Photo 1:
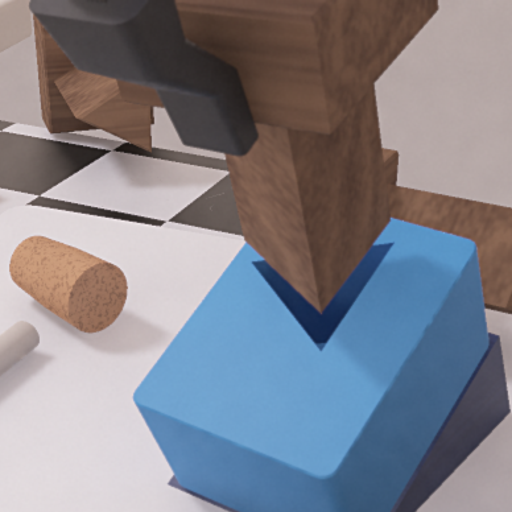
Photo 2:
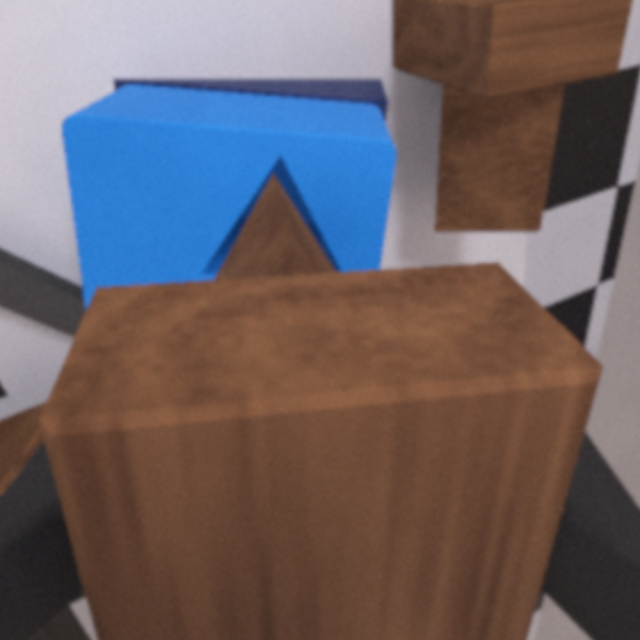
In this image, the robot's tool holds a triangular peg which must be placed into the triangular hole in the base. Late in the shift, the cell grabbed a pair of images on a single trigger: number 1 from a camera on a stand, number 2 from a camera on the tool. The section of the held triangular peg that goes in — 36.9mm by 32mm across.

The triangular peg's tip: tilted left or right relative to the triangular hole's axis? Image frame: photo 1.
left
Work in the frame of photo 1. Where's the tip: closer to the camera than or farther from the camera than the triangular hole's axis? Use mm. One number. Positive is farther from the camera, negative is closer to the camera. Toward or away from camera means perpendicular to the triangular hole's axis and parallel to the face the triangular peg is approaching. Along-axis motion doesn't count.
-0.3
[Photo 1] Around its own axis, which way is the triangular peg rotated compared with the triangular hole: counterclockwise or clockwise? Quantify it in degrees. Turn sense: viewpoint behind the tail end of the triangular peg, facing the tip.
4° counterclockwise
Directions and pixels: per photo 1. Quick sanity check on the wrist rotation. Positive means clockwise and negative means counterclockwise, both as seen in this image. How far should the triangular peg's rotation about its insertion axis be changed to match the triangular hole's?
4°
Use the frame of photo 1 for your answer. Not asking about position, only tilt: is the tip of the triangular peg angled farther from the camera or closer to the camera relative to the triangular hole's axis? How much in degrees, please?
9° closer
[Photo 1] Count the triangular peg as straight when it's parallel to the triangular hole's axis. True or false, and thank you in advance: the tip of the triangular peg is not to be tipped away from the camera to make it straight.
False
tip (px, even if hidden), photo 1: (319, 260)
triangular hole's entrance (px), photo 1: (321, 283)
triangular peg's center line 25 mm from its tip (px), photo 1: (303, 174)
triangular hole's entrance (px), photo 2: (276, 240)
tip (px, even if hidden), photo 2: (275, 260)
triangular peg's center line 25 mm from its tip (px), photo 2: (286, 317)
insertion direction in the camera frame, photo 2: [0.02, -0.45, 0.89]
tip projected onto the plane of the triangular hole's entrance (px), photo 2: (278, 244)
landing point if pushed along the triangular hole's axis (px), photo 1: (325, 283)
